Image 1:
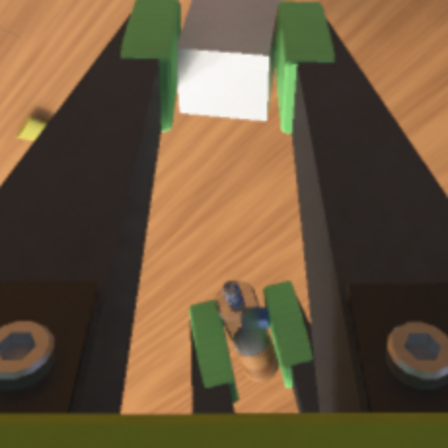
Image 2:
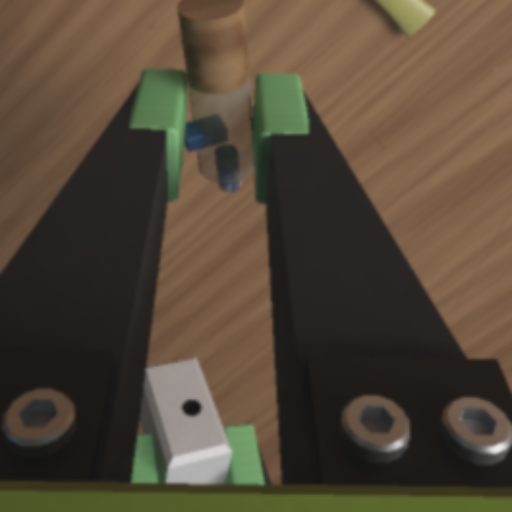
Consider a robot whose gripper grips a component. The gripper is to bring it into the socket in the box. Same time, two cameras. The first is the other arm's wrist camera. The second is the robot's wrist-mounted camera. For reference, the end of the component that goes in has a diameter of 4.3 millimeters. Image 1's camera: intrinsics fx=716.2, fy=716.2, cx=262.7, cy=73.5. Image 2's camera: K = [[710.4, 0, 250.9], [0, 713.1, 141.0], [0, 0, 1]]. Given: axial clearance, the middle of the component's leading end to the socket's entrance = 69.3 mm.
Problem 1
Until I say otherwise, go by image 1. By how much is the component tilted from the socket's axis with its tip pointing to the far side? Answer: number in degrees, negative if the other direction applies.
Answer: 2

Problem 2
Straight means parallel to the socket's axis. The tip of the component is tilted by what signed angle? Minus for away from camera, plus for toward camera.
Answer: -2°

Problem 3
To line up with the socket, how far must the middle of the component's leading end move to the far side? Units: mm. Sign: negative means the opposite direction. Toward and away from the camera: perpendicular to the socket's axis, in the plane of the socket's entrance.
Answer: 1.4

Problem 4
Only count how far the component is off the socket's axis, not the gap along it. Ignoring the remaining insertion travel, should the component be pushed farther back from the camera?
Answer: Yes.

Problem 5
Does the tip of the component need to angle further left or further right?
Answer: Further right

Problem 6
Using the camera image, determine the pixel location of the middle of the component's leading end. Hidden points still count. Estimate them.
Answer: (230, 287)

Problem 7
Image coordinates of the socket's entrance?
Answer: (225, 75)

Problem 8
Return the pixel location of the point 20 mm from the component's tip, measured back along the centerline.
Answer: (247, 330)

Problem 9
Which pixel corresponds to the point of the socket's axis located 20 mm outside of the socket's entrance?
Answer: (226, 147)

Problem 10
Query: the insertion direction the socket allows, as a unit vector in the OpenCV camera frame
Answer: [0.02, -0.76, -0.65]

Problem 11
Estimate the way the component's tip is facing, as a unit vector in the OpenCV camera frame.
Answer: [-0.21, -0.77, -0.61]

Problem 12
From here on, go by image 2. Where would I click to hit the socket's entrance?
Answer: (191, 407)

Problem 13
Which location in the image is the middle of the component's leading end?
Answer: (229, 185)

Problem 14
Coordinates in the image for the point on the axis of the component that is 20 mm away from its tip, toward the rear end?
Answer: (220, 98)

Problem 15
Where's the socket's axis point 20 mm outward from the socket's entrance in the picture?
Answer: (201, 352)

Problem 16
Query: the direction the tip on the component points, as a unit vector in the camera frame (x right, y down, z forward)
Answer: [0.06, 0.79, 0.61]

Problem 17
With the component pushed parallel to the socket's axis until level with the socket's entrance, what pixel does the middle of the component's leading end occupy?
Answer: (191, 412)

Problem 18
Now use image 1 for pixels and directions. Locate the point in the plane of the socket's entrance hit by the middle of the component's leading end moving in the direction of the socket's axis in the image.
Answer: (227, 80)
